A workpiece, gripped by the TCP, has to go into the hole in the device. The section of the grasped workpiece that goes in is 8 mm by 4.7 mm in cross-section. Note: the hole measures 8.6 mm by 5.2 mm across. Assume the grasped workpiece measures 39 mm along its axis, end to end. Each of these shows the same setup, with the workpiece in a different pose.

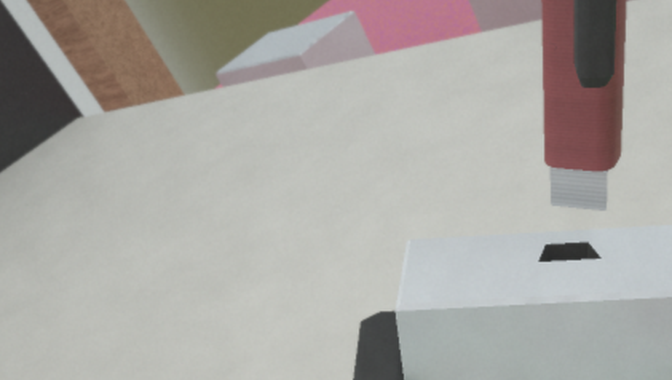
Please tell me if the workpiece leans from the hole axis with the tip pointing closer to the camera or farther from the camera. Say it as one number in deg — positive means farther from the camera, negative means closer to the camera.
3
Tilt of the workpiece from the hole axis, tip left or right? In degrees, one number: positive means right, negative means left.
0
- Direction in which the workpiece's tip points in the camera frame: [0.07, 0.81, 0.58]

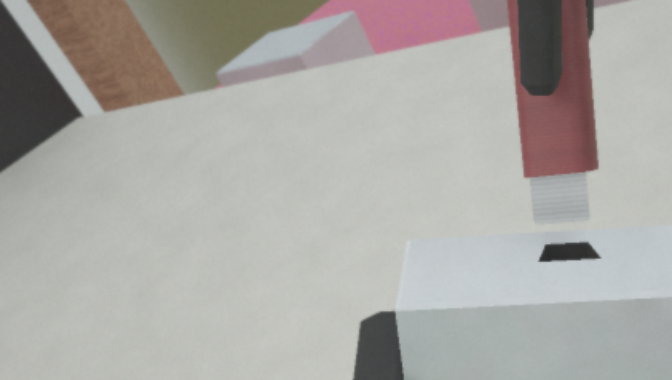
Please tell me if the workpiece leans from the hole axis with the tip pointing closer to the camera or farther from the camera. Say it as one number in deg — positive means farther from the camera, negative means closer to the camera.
-20
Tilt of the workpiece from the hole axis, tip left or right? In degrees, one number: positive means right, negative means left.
4
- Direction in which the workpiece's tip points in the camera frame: [0.11, 0.97, 0.21]

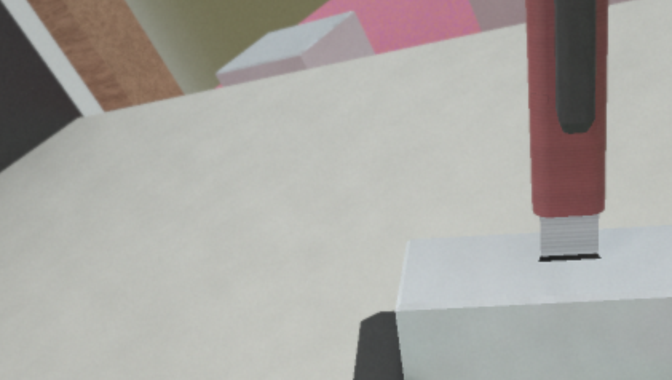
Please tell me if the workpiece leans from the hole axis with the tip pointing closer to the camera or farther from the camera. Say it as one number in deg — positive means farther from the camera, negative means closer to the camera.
0
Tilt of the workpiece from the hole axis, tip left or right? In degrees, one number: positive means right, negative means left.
0
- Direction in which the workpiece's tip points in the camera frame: [0.07, 0.84, 0.54]

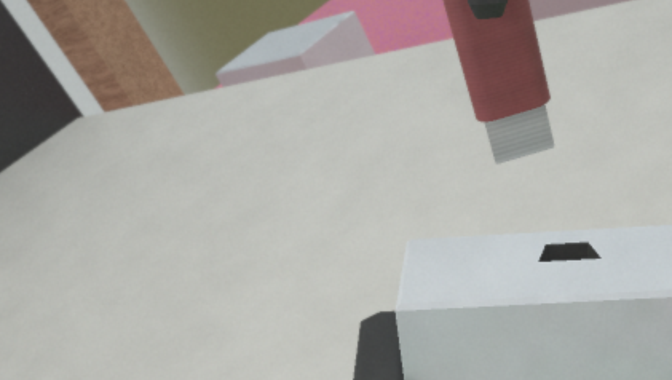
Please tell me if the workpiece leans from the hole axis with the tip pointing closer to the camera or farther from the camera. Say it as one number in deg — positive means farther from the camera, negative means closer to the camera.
5
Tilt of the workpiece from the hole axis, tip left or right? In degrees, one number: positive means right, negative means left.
11
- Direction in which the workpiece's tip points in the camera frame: [0.27, 0.77, 0.57]

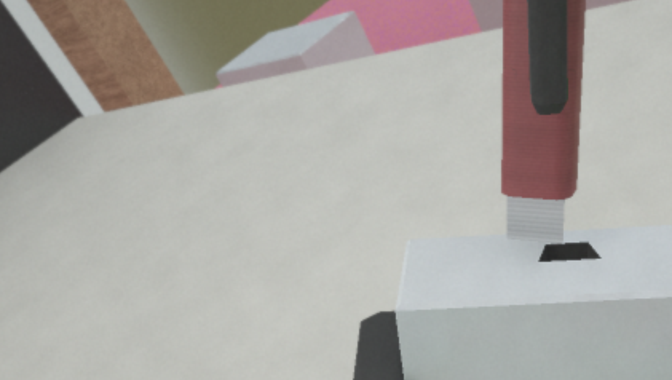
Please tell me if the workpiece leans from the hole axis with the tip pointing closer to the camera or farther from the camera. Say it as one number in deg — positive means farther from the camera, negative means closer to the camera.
-7
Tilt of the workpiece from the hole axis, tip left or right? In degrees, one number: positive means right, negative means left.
-3
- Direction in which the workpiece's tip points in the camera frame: [0.01, 0.90, 0.43]

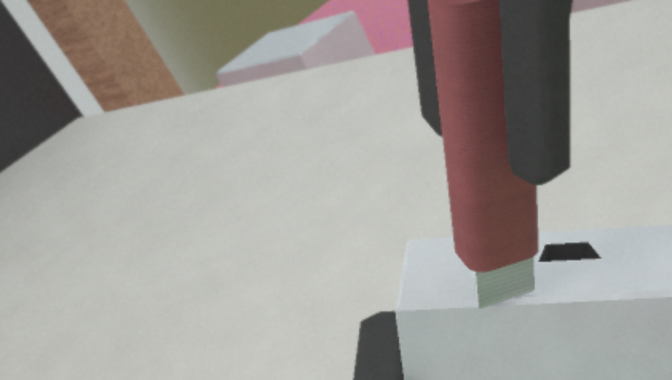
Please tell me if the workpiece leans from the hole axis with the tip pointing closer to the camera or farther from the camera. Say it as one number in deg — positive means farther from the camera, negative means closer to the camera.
7
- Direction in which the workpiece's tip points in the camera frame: [0.09, 0.77, 0.64]

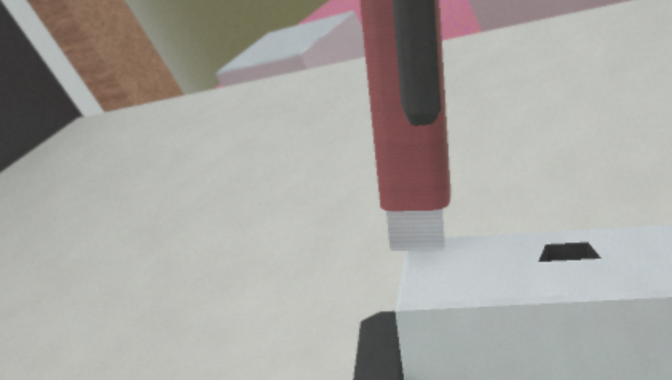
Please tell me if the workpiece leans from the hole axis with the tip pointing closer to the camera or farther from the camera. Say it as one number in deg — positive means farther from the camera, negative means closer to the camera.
-4
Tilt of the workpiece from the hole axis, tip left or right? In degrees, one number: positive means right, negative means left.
-1
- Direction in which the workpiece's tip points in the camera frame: [0.05, 0.88, 0.48]

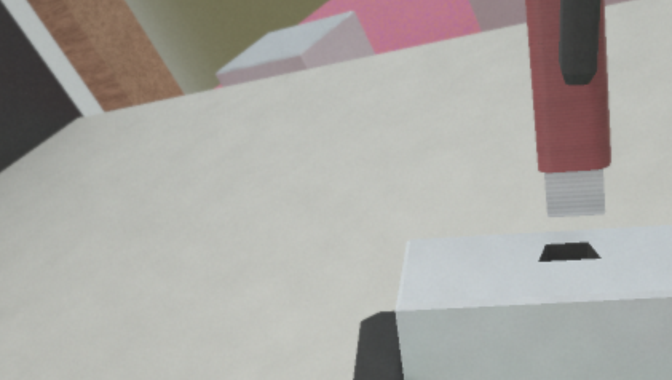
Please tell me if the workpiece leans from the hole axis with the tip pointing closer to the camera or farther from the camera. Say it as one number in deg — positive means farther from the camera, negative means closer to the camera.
-10
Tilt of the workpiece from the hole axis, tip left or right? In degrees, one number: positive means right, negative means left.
3
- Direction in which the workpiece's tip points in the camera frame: [0.11, 0.92, 0.38]
